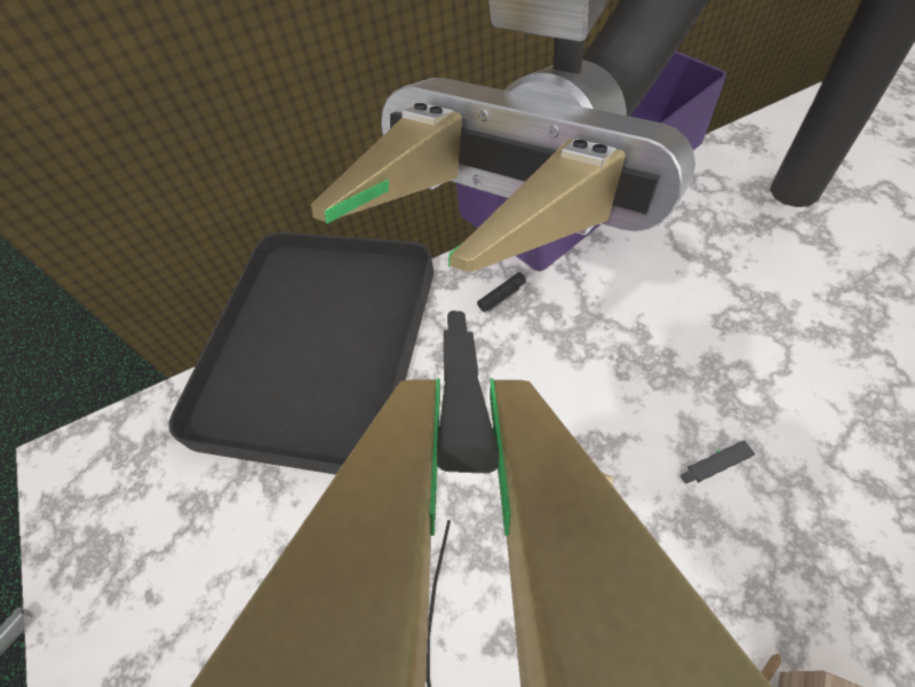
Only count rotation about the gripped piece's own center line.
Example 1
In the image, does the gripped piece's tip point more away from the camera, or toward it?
Away
